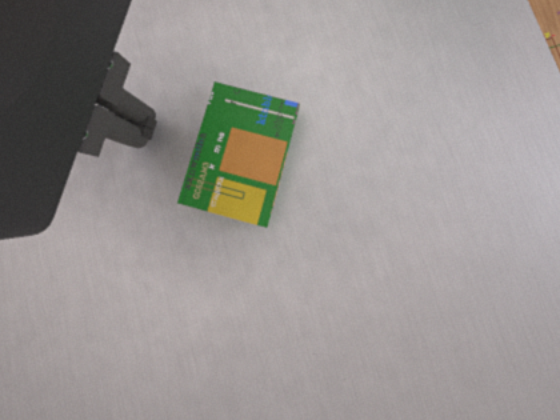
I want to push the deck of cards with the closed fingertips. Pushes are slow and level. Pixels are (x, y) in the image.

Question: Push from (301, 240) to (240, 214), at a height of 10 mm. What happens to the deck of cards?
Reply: It slides, and turns clockwise by about 25° (seen from above).
